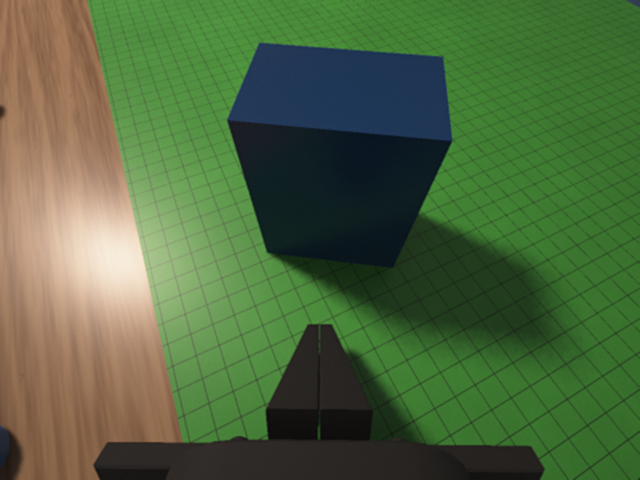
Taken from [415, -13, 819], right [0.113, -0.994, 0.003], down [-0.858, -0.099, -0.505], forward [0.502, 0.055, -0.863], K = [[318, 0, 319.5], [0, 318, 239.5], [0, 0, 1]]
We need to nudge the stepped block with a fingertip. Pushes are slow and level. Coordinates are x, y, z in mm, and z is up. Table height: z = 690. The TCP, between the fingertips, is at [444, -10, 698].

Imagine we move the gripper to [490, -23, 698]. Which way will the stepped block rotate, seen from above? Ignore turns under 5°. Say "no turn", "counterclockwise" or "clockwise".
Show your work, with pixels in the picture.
The push goes from [319, 336] to [361, 236].
In the picture, it goes mostly up.
The center of mass is at [340, 156]. Projected to the push's height, it's at [338, 186].
The push's line passes right of the center of mass.
Pushing up, right of the center of mass, turns it counterclockwise.
Answer: counterclockwise

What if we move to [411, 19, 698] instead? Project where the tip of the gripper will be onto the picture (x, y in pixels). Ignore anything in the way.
[221, 426]

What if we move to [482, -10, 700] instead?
[329, 246]

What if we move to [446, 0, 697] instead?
[294, 329]
